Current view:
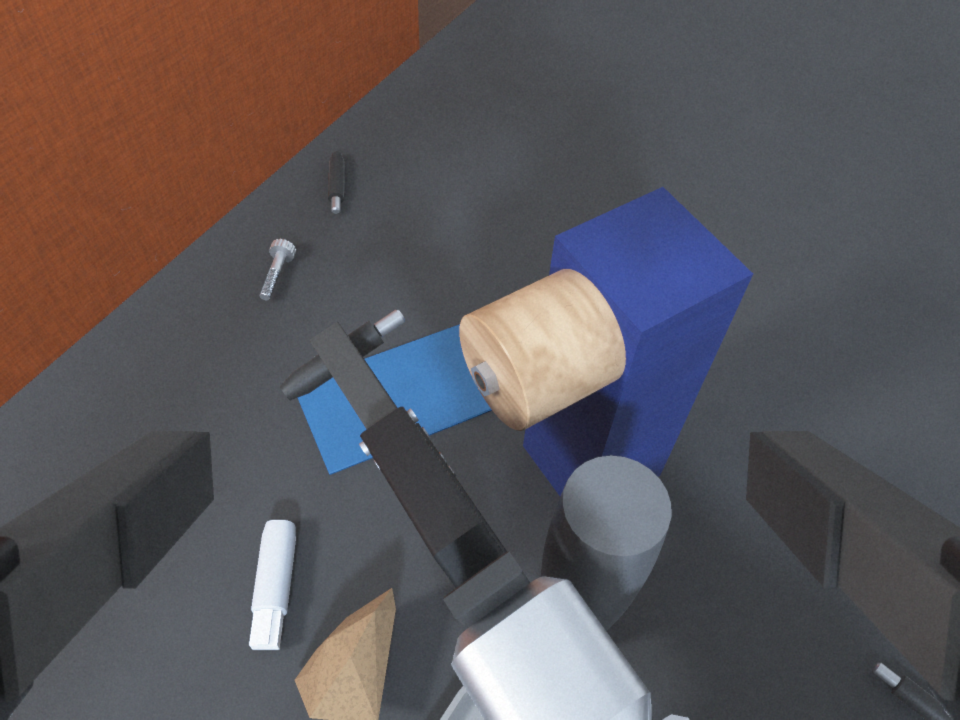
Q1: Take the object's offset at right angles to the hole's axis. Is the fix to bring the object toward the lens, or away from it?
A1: Toward the lens, 14.1 mm.
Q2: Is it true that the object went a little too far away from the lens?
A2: Yes
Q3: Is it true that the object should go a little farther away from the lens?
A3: No
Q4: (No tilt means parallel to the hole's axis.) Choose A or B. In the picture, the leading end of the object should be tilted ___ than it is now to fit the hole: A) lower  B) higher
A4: A
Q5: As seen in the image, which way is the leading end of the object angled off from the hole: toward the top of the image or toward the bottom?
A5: top
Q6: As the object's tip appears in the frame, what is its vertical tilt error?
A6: Tip tilted up
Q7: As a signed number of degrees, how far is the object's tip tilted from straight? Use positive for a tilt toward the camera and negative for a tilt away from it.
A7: +12°
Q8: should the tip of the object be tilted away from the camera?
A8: yes
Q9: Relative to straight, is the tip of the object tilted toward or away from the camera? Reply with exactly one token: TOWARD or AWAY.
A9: TOWARD
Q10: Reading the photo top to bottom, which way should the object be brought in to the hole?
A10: Toward the bottom
